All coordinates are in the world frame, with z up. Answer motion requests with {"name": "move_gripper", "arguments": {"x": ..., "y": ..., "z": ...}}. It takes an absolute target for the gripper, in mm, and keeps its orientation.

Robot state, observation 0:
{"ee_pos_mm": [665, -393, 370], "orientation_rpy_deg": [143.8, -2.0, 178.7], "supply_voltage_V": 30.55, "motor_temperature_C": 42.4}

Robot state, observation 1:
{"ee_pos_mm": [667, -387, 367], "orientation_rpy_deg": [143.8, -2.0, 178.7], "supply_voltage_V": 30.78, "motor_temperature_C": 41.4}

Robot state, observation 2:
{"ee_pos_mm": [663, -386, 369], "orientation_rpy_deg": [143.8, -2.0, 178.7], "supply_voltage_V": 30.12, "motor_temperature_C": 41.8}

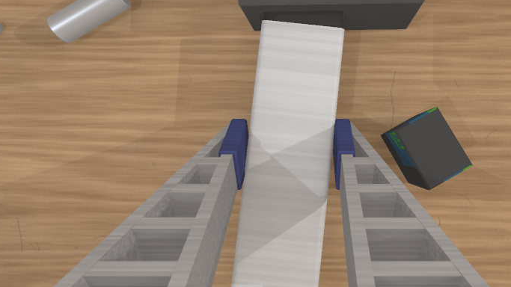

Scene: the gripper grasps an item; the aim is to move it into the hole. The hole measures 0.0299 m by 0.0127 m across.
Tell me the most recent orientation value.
[143.8, -2.0, 178.7]
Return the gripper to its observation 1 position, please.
{"name": "move_gripper", "arguments": {"x": 667, "y": -387, "z": 367}}
